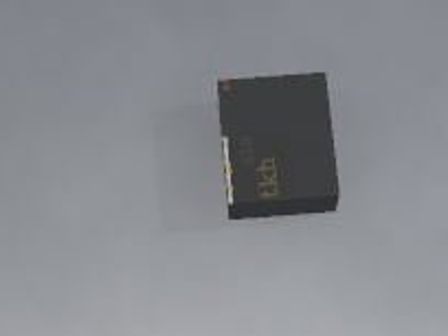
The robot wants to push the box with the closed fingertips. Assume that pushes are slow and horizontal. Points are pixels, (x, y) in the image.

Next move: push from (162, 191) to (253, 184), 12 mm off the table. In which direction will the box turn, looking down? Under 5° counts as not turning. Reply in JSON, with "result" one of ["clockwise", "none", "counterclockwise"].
{"result": "counterclockwise"}

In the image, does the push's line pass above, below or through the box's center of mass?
Below it

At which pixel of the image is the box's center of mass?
(277, 146)
